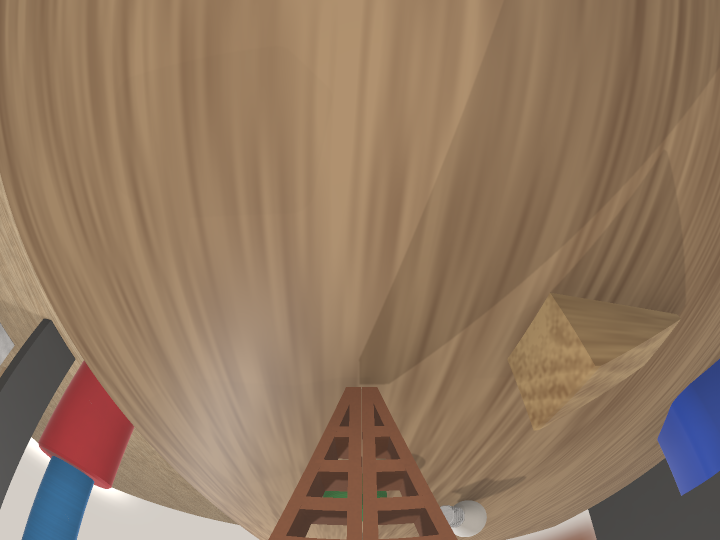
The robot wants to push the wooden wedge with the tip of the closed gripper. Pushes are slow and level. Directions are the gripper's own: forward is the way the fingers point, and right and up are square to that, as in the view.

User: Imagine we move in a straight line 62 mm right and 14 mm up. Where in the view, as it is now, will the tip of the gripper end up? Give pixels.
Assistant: [547, 360]

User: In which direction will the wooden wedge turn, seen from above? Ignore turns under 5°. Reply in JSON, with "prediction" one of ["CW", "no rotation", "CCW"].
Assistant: {"prediction": "no rotation"}

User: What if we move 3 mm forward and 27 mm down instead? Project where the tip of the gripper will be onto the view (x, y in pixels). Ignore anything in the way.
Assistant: [361, 428]
